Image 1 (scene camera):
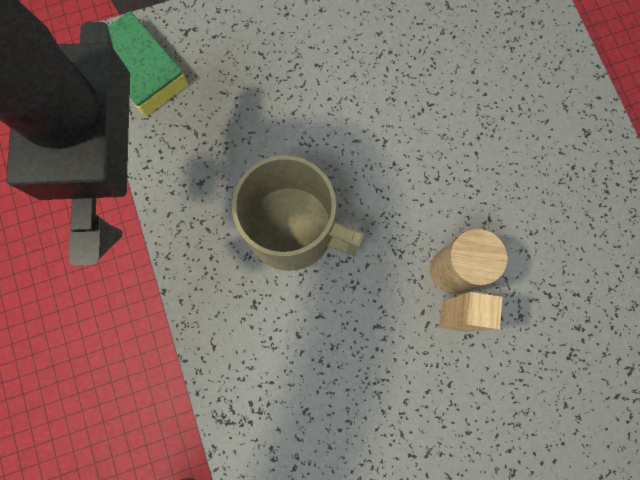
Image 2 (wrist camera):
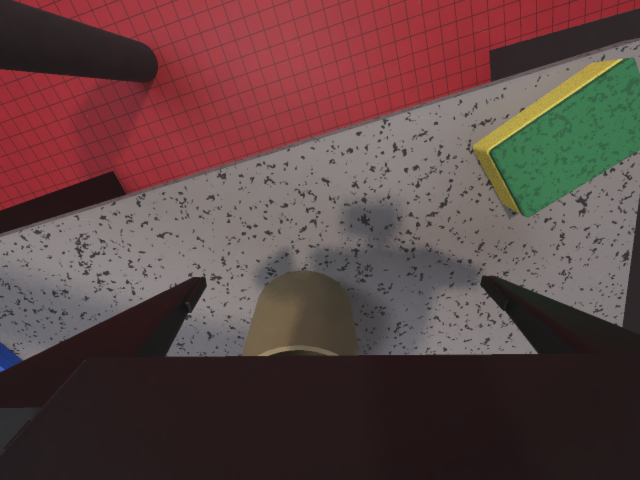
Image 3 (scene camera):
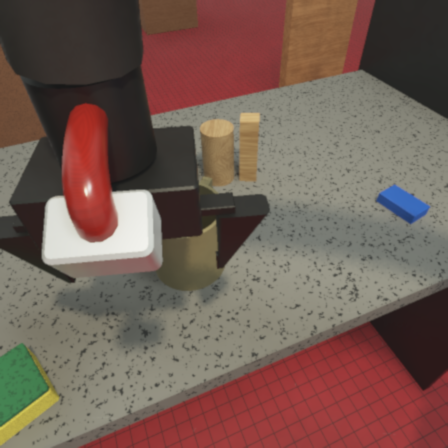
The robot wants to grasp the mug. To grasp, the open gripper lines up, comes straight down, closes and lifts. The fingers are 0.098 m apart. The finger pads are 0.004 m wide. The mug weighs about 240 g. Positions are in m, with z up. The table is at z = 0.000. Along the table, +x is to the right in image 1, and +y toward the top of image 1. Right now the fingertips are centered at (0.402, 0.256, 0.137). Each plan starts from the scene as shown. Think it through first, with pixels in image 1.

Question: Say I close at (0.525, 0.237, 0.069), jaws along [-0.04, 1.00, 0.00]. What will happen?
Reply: Open fingertips: (290, 160) and (293, 270)
Their height above the table: 0.069 m
Way in: clear.
The fingers overlap it by 0.020 m from their tips.
Width at the pads: 0.085 m
Once gripped, the pads press on it head-on.
Weight: about 240 g
Center of mass: (293, 221), 0.002 m horizontally from the middle of where it's gripped
The pads can hold that.
Answer: It's held firmly, and lifts cleanly.

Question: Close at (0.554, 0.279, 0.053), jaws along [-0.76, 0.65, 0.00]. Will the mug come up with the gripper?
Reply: Open fingertips: (284, 141) and (366, 207)
Their height above the table: 0.053 m
Way in: clear.
Between the pads: nothing. They close 0.007 m to the side of it.
Answer: No.

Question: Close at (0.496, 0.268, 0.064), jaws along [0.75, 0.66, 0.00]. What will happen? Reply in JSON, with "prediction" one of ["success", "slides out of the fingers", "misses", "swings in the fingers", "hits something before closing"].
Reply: Open fingertips: (216, 217) and (301, 147)
Their height above the table: 0.064 m
Way in: clear.
The fingers overlap it by 0.025 m from their tips.
They meet a corner or a slope.
That's too steep for friction to hold.
Answer: {"prediction": "slides out of the fingers"}

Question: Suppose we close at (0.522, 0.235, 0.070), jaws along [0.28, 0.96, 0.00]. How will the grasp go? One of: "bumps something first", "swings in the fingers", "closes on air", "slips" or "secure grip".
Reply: Open fingertips: (271, 269) and (304, 164)
Their height above the table: 0.070 m
Way in: clear.
The fingers overlap it by 0.019 m from their tips.
Width at the pads: 0.085 m
Once gripped, the pads press on it head-on.
Weight: about 240 g
Center of mass: (293, 221), 0.008 m horizontally from the middle of where it's gripped
The pads can hold that.
Answer: secure grip

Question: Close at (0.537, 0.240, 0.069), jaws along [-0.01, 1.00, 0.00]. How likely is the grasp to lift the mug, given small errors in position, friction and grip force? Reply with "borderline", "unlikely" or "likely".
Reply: Open fingertips: (305, 156) and (305, 266)
Their height above the table: 0.069 m
Way in: clear.
The fingers overlap it by 0.020 m from their tips.
Width at the pads: 0.079 m
Once gripped, the pads press on it about 20° from head-on.
Weight: about 240 g
Center of mass: (293, 221), 0.012 m horizontally from the middle of where it's gripped
The pads can hold that.
Answer: likely

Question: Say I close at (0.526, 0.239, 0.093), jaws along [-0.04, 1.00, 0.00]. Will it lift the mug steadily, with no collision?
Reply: Open fingertips: (289, 148) and (293, 263)
Their height above the table: 0.093 m
Way in: clear.
Between the pads: nothing. They close 0.004 m short of it.
Answer: No.

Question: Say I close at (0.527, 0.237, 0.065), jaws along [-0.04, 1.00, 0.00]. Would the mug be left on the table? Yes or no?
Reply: Open fingertips: (292, 162) and (295, 271)
Their height above the table: 0.065 m
Way in: clear.
The fingers overlap it by 0.024 m from their tips.
Width at the pads: 0.084 m
Once gripped, the pads press on it about 10° from head-on.
Weight: about 240 g
Center of mass: (293, 221), 0.002 m horizontally from the middle of where it's gripped
The pads can hold that.
Answer: No
